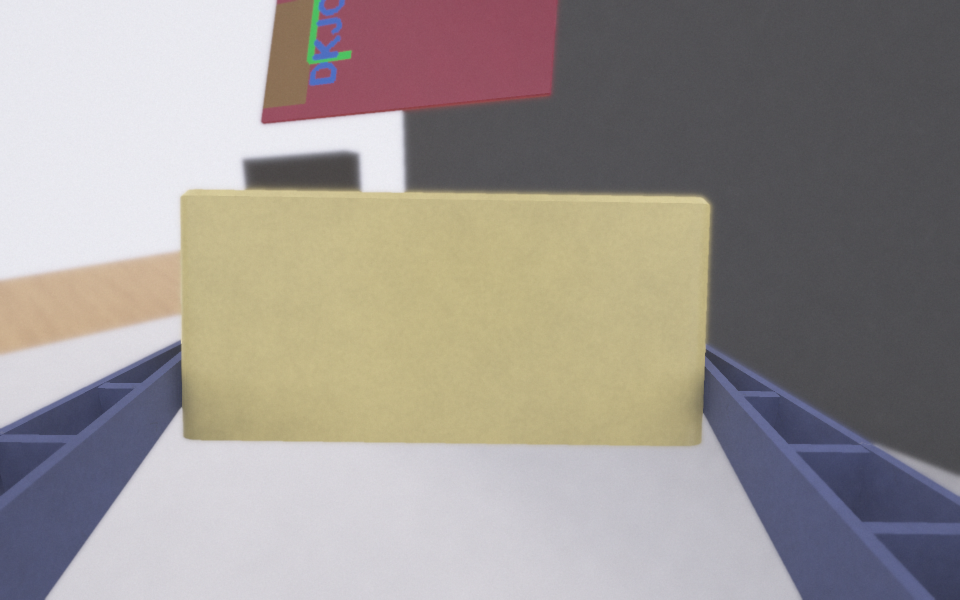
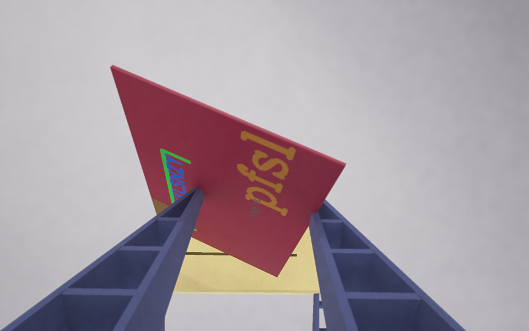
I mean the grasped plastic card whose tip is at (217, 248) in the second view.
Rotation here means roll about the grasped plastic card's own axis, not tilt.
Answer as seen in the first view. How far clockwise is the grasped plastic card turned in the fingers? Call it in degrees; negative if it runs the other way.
-22.3
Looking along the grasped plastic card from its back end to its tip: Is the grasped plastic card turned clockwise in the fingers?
Yes
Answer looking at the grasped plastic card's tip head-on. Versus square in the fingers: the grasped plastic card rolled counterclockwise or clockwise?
Counterclockwise
